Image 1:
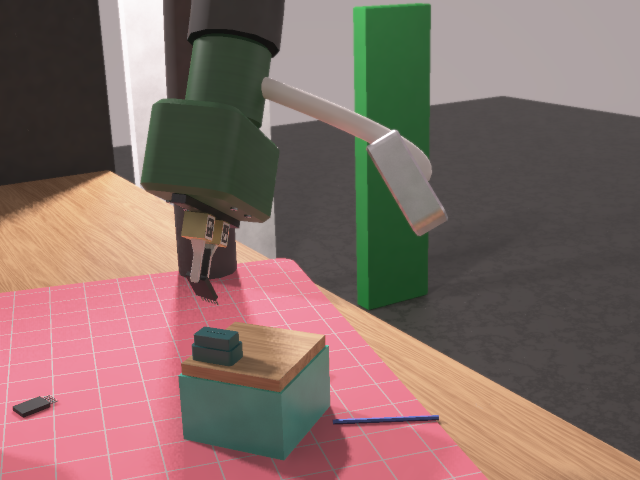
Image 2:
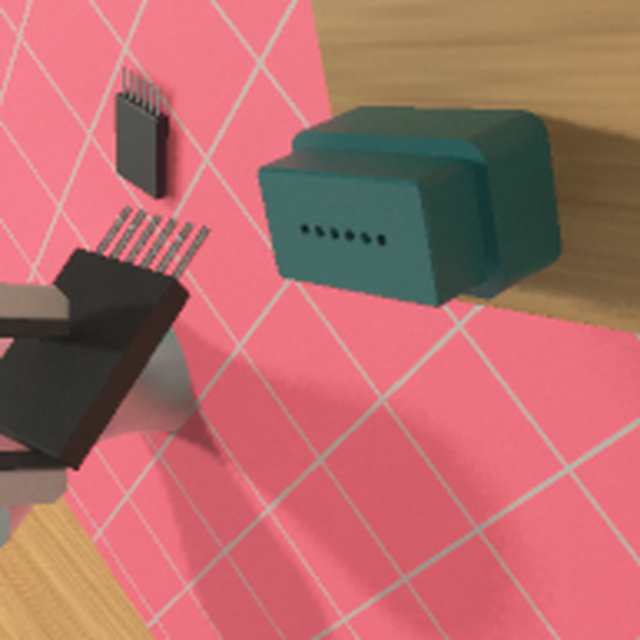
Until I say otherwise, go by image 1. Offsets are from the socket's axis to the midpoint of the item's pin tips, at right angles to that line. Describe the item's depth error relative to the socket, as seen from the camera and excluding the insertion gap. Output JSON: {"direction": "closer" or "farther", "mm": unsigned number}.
{"direction": "farther", "mm": 10.6}
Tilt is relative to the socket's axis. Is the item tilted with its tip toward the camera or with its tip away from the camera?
It's tilted 29° with its tip away from the camera.
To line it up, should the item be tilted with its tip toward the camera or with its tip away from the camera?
Tilt it 29° with its tip toward the camera.
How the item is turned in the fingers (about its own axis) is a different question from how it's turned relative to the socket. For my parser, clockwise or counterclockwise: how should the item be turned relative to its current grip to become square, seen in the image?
counterclockwise
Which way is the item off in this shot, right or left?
It's off to the left.
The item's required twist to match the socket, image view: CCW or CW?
CCW
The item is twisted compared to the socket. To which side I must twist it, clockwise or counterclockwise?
Counterclockwise
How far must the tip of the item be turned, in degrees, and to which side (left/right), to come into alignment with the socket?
16 degrees, left
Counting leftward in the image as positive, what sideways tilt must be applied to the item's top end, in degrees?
-16°
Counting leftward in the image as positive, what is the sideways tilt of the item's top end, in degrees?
16°
